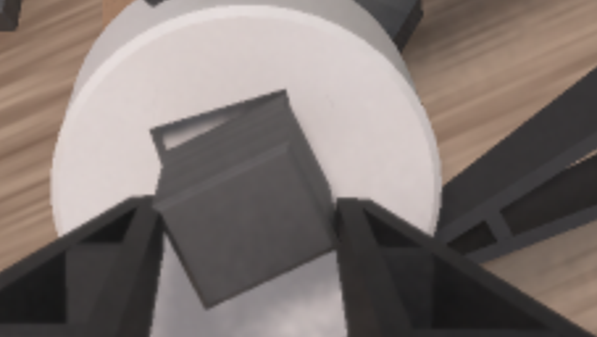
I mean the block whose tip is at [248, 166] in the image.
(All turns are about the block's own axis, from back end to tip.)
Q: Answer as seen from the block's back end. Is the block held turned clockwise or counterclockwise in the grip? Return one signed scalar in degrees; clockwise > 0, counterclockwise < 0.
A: -26.7
